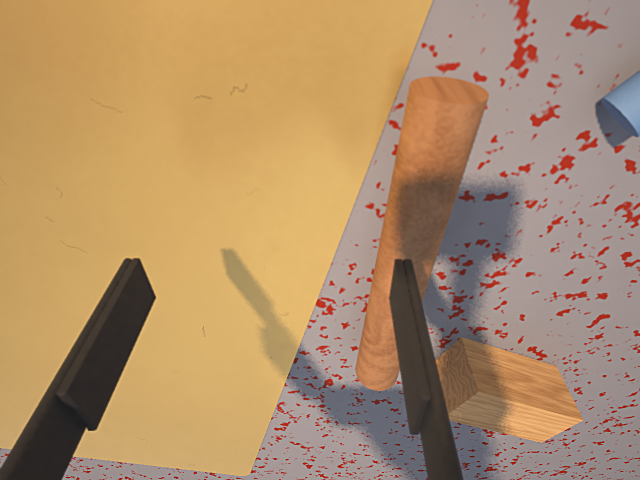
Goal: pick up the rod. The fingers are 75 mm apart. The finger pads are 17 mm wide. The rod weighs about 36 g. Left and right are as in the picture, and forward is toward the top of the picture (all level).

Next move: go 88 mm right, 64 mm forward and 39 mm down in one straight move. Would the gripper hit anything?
Yes
